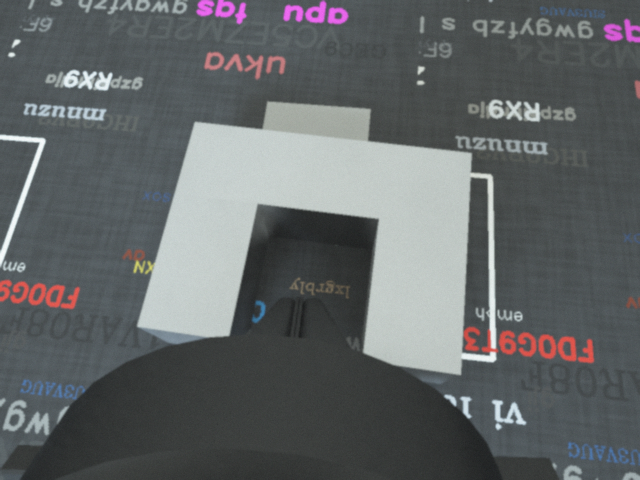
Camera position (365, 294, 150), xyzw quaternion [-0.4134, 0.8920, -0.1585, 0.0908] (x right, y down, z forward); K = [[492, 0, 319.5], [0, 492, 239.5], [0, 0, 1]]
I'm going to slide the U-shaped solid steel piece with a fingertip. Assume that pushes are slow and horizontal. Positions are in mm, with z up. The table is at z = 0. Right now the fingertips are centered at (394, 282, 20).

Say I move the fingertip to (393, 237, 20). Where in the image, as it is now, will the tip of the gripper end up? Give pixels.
(423, 212)

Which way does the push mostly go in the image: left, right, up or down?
right

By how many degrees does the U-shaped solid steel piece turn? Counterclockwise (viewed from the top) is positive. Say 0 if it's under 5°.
33

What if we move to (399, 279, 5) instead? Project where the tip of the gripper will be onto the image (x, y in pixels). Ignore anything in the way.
(300, 301)
